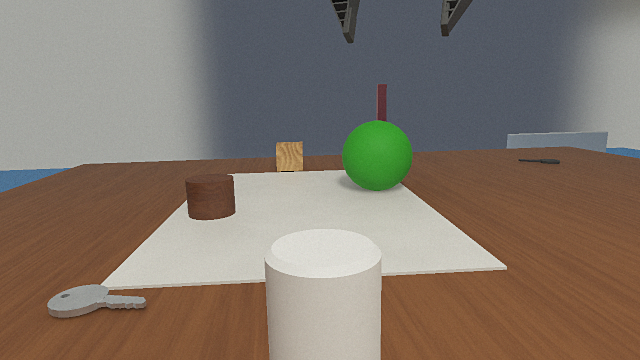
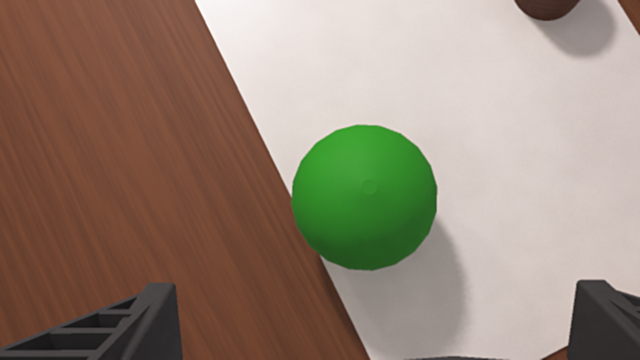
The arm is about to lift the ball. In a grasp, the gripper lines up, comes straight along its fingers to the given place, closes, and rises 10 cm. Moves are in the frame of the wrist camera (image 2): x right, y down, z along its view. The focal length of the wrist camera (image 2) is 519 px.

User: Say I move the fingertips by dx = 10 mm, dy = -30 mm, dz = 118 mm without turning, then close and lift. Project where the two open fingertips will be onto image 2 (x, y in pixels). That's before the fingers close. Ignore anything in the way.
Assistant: [270, 186] and [465, 183]

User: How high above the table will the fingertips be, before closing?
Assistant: 36 mm

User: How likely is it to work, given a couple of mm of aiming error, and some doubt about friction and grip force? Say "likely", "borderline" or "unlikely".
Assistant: likely

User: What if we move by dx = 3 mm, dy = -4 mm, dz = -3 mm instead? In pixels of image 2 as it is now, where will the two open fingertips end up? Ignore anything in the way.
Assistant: [190, 308] and [591, 305]

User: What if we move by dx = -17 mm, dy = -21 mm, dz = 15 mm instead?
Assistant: [130, 226] and [475, 223]
